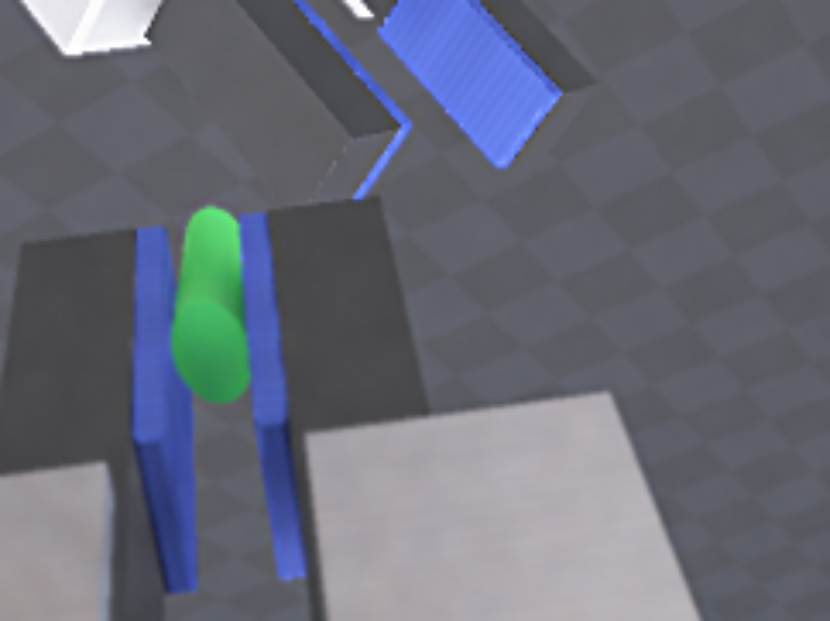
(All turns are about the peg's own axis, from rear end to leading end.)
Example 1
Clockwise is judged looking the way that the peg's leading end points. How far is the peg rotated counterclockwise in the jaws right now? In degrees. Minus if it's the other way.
11
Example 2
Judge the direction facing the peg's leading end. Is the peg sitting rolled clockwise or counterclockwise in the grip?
clockwise
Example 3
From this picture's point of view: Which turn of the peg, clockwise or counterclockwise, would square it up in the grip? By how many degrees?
clockwise, 11°
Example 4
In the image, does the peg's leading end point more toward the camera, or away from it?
away
